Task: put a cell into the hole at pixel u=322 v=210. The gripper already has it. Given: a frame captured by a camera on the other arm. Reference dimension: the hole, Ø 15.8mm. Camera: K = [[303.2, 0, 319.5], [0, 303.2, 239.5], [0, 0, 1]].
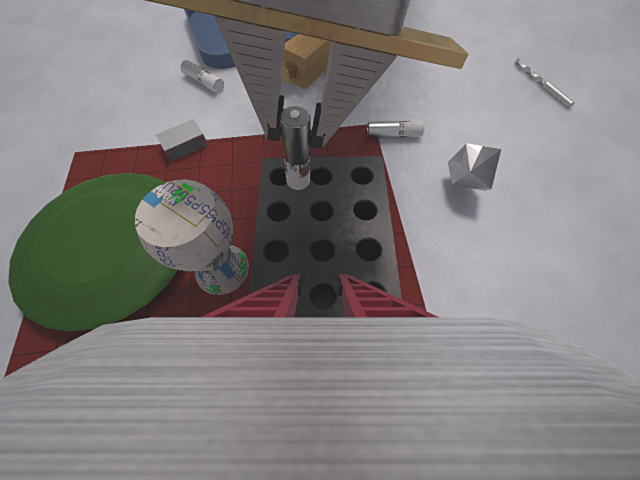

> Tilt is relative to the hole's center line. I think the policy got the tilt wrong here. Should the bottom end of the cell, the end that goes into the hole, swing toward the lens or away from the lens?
toward
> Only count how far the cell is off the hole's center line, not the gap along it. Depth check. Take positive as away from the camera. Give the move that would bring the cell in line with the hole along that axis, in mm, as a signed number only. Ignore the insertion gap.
-2
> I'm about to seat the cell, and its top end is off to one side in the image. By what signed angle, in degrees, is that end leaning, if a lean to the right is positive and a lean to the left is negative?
2°
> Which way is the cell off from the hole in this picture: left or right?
left
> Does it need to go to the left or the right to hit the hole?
right
